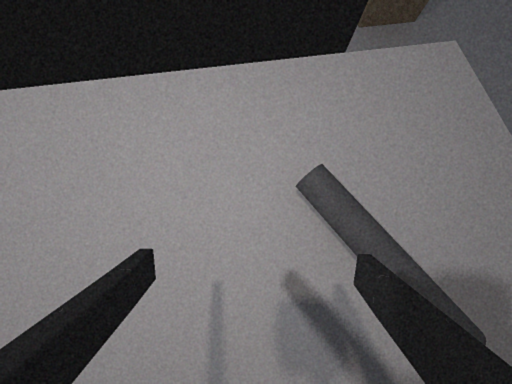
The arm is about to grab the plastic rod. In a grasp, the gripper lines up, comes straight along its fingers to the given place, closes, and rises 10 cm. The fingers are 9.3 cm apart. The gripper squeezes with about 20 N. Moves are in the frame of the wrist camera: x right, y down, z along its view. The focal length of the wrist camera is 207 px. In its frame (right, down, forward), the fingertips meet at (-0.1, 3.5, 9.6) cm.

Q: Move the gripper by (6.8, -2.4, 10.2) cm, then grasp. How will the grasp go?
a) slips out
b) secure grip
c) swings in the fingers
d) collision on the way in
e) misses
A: c

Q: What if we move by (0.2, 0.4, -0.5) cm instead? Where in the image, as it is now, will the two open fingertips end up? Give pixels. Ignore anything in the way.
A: (154, 278) and (365, 283)

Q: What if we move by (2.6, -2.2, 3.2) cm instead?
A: (222, 211) and (373, 215)

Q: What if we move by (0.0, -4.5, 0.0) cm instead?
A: (154, 168) and (355, 173)

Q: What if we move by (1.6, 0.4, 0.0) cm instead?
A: (190, 272) and (390, 278)
